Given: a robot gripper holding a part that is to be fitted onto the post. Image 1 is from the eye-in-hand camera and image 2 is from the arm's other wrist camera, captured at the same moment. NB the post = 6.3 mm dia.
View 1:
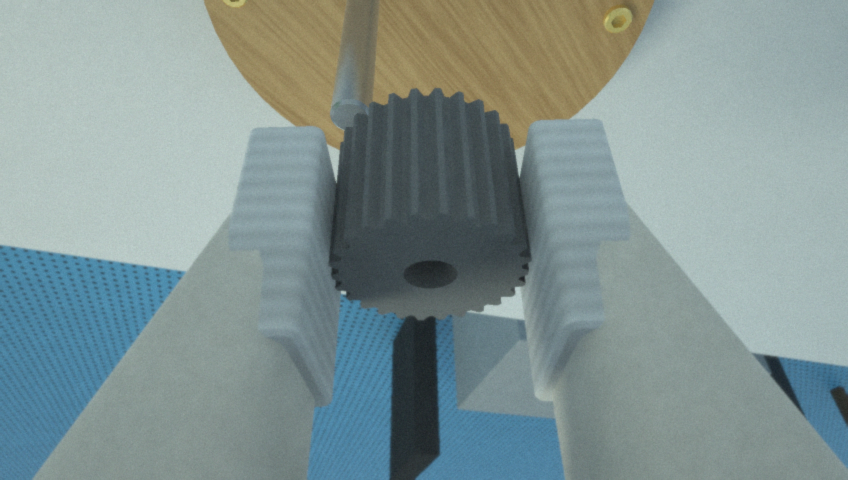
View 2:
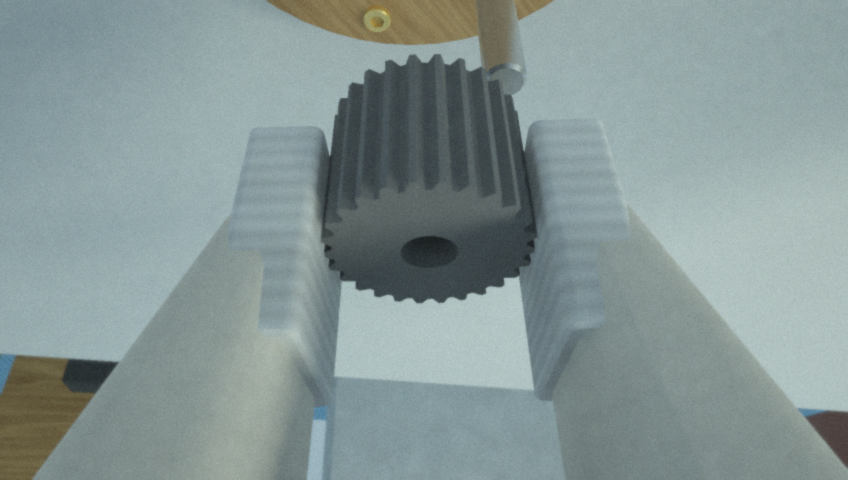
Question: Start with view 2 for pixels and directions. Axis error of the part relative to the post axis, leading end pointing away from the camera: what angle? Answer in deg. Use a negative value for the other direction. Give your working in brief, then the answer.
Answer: Leading end at (426, 131)
10 mm back along its center line: (427, 188)
If it were straight, that would be at (428, 191)
The difference has a component of 3.1 px nearer to the camera
At about 4.85 px/mm, that's 3.1 / 4.85 = 0.6 mm
Its rear end leans asin(0.6 / 10) = 3° that way, so its leading end points further from the camera
So: +3
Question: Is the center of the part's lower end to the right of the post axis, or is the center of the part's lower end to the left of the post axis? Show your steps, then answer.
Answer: Leading end at (426, 131), post at (505, 82)
Gap along the axis ≈ 8.9 mm
Pushed straight on, it lands at (425, 84)
Its miss has a component of 80.0 px to the left
Scale that way ≈ 7.03 px/mm
Offset = 80.0 / 7.03 = 11.4 mm
So: Left
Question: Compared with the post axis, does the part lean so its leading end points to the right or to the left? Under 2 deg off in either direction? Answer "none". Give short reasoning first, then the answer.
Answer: Leading end at (426, 131)
10 mm back along its center line: (427, 188)
If it were straight, that would be at (428, 191)
The difference has a component of 0.4 px to the right
At about 8.02 px/mm, that's 0.4 / 8.02 = 0.0 mm
Its rear end leans asin(0.0 / 10) = 0° that way
So: none
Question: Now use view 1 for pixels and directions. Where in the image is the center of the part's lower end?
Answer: (427, 156)
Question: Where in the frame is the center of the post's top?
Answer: (350, 118)
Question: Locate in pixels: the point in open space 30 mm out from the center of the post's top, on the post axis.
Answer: (332, 282)
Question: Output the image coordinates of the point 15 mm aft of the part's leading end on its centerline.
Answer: (429, 244)
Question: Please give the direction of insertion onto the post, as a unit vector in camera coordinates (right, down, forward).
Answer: [-0.02, -0.78, 0.62]
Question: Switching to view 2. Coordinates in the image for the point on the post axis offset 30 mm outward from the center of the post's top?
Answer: (530, 268)
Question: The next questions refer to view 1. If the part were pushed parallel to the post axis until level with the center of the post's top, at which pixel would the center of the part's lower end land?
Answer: (426, 116)
